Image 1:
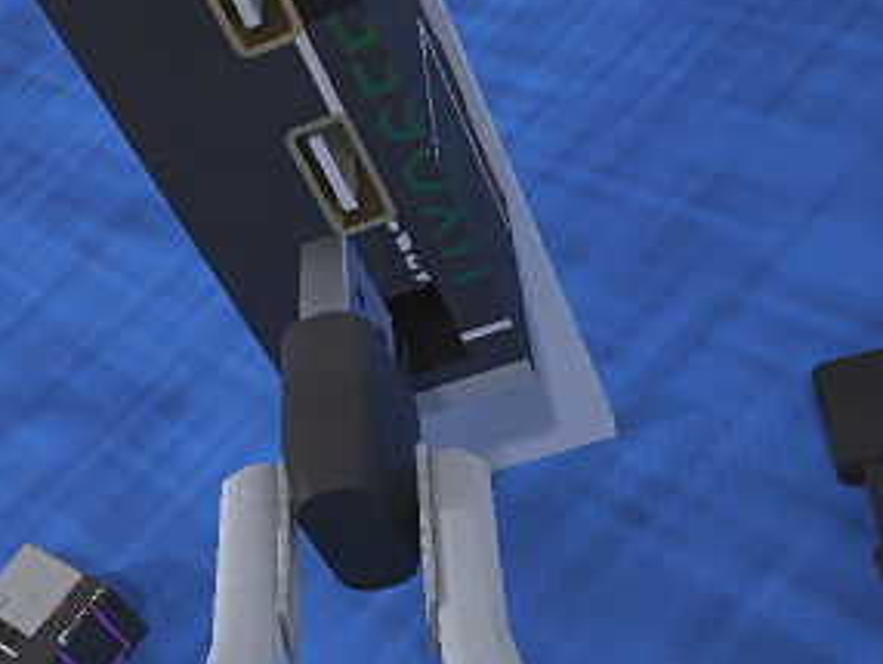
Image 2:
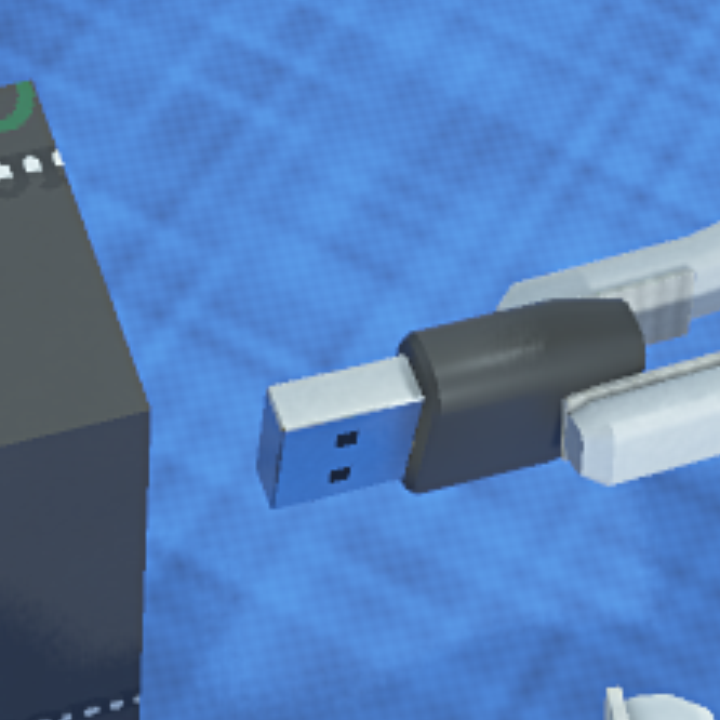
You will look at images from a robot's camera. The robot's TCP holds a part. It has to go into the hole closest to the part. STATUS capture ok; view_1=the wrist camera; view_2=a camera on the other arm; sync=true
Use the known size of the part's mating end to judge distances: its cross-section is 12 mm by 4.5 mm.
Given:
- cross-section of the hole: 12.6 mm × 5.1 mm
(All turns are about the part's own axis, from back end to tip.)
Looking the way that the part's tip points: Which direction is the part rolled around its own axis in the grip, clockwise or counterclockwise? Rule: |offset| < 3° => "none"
counterclockwise
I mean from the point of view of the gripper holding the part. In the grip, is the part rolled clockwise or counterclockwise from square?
counterclockwise
